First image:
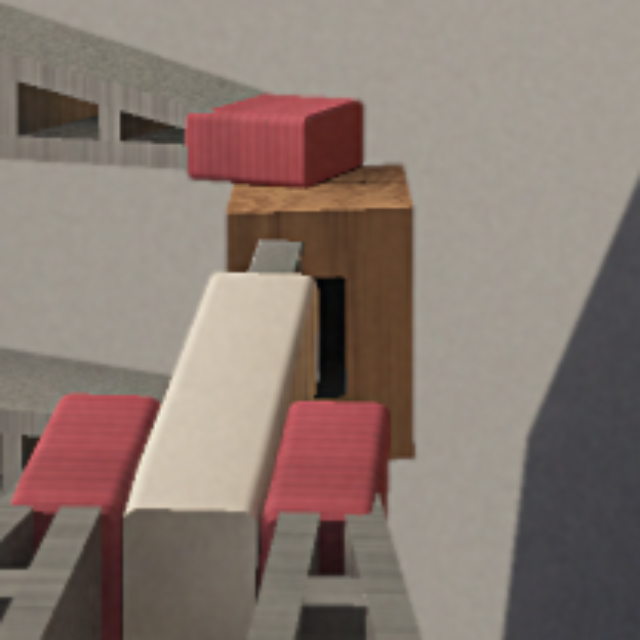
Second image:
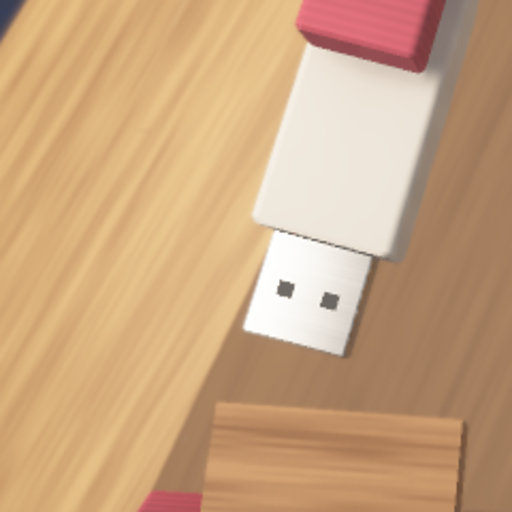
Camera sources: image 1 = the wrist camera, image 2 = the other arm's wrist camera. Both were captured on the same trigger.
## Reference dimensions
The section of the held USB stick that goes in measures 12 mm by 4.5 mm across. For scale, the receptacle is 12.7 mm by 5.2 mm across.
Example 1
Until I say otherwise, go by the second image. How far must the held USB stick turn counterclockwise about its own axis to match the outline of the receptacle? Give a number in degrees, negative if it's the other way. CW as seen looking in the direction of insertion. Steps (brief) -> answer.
Across its leading end, its midline runs from (247, 330) to (347, 358)
Matched to the receptacle, that would run from (246, 330) to (347, 358)
So it's rolled about 2° clockwise
=> 2
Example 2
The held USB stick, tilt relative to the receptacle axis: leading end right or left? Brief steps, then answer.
Leading end at (297, 344)
30 mm back along its center line: (373, 98)
If it were straight, that would be at (329, 96)
The difference has a component of 43.4 px right
At about 8.43 px/mm, that's 43.4 / 8.43 = 5.1 mm
Its tail end leans asin(5.1 / 30) = 10° that way, so its leading end points left
=> Left
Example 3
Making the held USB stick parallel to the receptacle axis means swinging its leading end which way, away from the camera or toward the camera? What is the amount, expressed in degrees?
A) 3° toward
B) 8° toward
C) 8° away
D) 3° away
B
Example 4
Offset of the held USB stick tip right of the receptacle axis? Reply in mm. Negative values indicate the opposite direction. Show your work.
Leading end at (297, 344), receptacle at (351, 414)
Gap along the axis ≈ 7.2 mm
Pushed straight in, it lands at (288, 409)
Its miss has a component of 62.9 px left
Scale that way ≈ 8.88 px/mm
Offset = 62.9 / 8.88 = 7.1 mm
=> -7.1
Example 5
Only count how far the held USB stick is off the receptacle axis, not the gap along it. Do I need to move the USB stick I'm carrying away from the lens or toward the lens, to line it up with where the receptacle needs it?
I need to move it away from the lens.
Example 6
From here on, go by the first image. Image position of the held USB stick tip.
(280, 295)
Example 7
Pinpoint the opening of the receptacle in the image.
(321, 337)
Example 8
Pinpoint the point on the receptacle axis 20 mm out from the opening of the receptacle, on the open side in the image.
(320, 402)
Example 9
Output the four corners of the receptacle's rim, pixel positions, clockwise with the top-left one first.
(294, 278), (346, 275), (347, 397), (295, 399)
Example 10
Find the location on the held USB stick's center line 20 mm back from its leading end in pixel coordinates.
(250, 400)
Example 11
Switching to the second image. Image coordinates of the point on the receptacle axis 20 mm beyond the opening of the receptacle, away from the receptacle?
(371, 245)
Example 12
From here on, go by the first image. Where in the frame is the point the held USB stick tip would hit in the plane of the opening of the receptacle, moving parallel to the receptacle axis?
(282, 276)
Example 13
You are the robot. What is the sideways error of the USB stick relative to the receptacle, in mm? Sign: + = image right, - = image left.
-4.3 mm
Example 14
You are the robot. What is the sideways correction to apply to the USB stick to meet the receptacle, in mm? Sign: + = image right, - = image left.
+4.3 mm
